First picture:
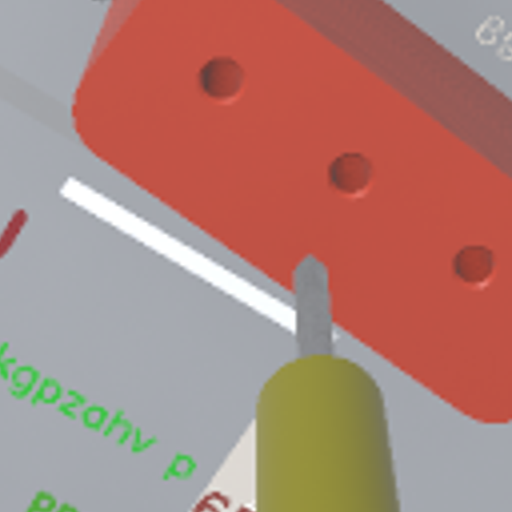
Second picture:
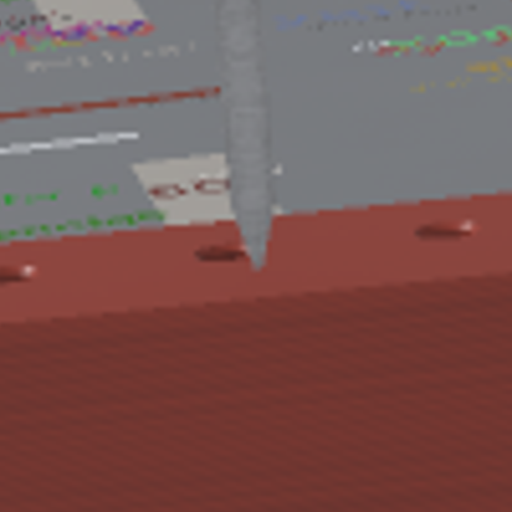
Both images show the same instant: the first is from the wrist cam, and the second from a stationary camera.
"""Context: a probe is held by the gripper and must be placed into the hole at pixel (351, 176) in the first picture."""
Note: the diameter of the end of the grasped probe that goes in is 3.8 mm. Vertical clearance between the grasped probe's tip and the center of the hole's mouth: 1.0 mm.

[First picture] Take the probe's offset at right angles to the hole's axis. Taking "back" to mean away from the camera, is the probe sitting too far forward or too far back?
too far back

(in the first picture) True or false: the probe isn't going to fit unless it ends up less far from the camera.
True

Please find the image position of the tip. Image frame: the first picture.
[309, 256]

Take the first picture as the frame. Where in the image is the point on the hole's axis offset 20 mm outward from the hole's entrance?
[359, 237]

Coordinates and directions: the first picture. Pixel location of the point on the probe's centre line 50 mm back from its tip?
[323, 462]

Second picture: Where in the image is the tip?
[258, 268]

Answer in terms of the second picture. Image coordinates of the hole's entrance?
[226, 252]

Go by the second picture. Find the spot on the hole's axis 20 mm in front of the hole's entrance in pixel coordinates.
[205, 17]

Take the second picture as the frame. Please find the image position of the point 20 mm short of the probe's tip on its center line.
[238, 28]

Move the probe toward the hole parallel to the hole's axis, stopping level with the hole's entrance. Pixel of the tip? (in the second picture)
[259, 281]

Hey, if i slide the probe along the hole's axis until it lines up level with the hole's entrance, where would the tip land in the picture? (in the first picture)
[309, 253]

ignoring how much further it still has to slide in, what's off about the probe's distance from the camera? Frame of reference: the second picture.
it's too close

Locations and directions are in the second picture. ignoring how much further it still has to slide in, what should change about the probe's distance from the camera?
make it farther
